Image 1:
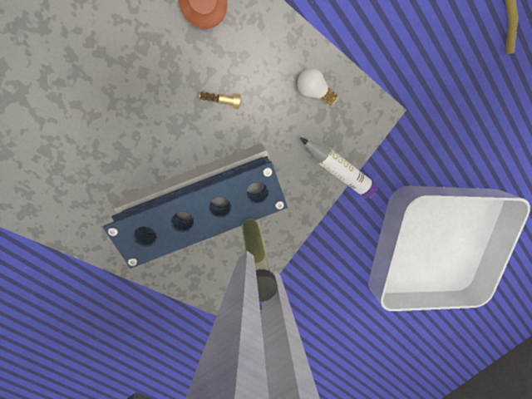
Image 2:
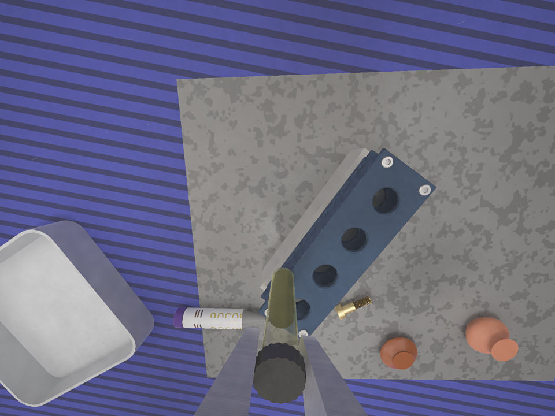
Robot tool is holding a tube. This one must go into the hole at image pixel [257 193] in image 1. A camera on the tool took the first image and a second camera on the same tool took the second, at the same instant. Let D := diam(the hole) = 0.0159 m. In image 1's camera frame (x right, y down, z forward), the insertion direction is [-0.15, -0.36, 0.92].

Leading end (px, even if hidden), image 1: (250, 226)
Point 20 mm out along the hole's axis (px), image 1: (261, 203)
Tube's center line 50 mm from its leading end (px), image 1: (257, 265)
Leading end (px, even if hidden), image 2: (283, 277)
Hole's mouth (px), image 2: (298, 310)
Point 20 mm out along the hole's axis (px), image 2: (300, 332)
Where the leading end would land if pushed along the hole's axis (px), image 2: (283, 275)
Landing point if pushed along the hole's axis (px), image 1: (250, 225)

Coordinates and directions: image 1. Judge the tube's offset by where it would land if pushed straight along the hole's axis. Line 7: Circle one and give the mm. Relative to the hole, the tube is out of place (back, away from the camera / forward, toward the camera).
Back, away from the camera, 23.9 mm

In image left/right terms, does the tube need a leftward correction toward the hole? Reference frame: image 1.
No

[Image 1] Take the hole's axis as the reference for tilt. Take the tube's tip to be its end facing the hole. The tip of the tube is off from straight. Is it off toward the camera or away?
toward

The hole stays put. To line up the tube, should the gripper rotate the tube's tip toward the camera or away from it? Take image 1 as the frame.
Rotate the tip 2° away from the camera.

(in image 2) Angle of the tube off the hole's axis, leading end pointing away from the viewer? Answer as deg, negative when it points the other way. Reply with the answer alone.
2

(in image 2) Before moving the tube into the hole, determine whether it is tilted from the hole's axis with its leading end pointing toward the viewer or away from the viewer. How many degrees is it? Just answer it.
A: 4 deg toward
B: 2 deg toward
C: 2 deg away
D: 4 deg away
C

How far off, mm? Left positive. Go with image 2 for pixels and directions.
8.8 mm

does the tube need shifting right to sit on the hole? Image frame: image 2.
yes
